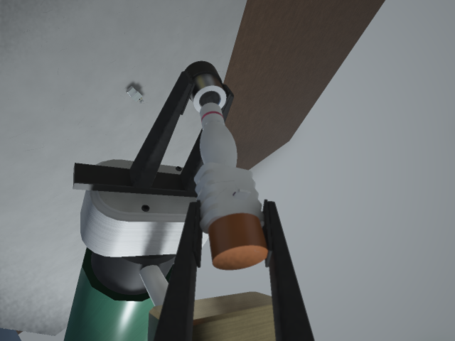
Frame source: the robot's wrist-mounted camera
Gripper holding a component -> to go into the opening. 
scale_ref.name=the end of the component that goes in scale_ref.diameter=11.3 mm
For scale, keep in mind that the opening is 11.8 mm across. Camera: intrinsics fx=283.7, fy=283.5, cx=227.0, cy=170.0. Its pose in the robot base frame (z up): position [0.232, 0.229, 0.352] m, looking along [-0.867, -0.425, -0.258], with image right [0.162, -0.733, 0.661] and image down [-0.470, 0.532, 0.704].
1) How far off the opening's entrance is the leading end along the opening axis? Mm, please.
12.7 mm
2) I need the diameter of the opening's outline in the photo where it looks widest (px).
21 px
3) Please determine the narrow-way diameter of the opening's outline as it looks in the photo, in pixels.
17 px
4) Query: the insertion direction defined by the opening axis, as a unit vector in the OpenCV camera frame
[-0.30, -0.74, 0.61]
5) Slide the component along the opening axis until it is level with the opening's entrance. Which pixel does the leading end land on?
[204, 97]
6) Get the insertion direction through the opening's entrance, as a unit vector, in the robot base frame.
[-0.23, -0.43, -0.87]
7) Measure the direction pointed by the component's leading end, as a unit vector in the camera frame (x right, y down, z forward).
[-0.17, -0.76, 0.63]
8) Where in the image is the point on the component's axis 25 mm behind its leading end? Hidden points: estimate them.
[217, 144]
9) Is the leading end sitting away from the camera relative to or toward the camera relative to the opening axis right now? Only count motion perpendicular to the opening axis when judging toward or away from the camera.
toward
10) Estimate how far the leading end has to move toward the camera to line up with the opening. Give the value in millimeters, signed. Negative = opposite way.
-3.7
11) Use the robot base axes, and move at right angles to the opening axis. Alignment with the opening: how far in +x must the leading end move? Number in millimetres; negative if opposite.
-2.6
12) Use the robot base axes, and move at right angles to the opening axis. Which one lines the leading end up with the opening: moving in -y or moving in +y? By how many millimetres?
-y, 2.7 mm
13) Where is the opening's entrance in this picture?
[210, 100]
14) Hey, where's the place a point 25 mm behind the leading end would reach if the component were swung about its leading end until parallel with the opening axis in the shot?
[224, 143]
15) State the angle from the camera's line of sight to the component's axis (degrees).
39 degrees
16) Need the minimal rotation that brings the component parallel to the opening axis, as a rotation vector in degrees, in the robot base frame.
[7, 0, -2]
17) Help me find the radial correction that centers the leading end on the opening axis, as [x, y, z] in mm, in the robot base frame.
[-2.6, -2.7, 2.0]
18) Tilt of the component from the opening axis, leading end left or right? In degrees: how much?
right, 7 degrees
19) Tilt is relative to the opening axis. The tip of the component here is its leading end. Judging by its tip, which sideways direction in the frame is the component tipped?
Right
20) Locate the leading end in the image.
[210, 111]
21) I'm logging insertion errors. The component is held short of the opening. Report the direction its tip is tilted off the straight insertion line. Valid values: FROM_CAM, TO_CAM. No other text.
FROM_CAM
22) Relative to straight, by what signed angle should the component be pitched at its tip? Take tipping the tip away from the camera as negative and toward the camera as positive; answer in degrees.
+2°
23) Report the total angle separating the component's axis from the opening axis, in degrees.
8 degrees
